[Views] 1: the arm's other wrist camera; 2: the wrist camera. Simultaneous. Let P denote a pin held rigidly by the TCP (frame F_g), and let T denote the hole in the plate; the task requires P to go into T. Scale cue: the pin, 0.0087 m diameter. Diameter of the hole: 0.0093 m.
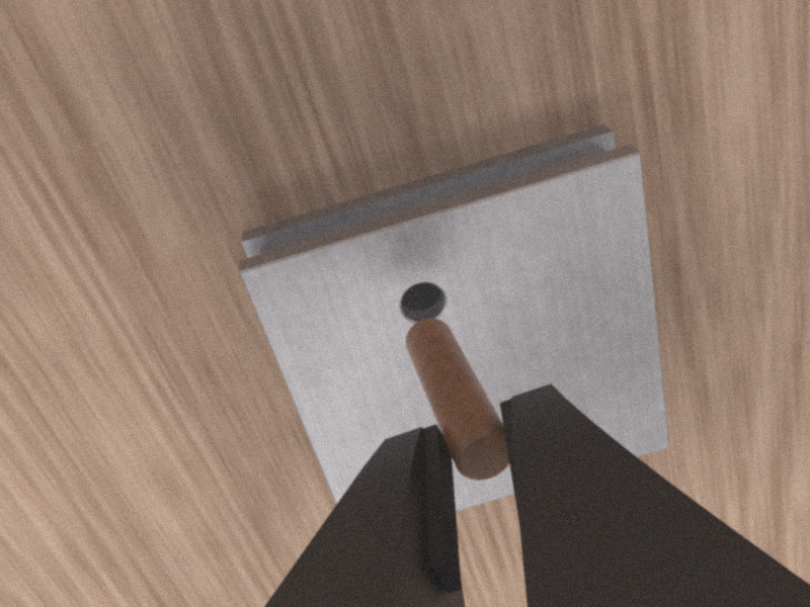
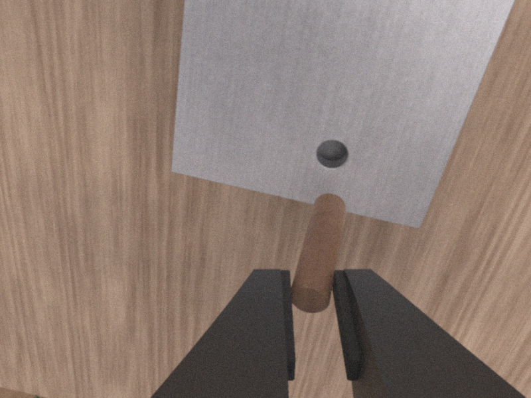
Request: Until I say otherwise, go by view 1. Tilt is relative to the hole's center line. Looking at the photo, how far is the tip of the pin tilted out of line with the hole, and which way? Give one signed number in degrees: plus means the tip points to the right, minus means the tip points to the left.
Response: -4°
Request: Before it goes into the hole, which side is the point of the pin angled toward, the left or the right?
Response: It's angled toward the left.
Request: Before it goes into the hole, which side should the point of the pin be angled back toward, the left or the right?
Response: It should be angled back toward the right.
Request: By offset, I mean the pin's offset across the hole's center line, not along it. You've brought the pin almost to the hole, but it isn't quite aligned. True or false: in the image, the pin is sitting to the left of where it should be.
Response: True
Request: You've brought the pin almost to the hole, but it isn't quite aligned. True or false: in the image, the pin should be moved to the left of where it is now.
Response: False
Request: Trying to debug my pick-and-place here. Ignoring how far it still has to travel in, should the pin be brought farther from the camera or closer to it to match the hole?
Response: Farther
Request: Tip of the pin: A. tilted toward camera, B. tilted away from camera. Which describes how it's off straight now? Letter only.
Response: B
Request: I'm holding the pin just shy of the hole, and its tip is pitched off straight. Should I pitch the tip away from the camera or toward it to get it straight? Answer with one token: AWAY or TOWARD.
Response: TOWARD
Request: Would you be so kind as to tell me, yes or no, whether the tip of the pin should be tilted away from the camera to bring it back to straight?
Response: No
